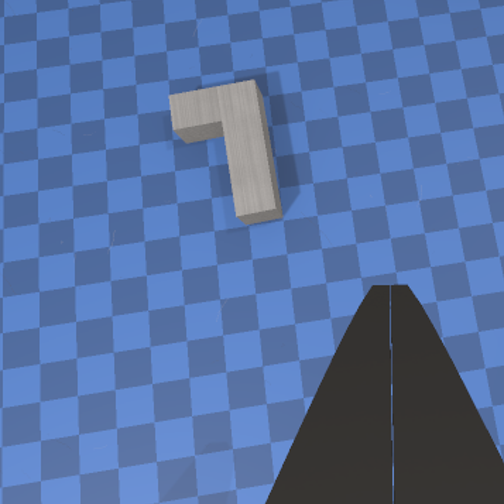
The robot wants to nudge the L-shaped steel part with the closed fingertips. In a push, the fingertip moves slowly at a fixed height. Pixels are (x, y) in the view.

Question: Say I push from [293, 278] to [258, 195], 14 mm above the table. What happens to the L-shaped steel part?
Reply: It slides along with almost no turn.

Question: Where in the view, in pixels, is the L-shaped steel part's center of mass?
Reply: [237, 142]

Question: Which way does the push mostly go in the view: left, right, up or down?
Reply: up
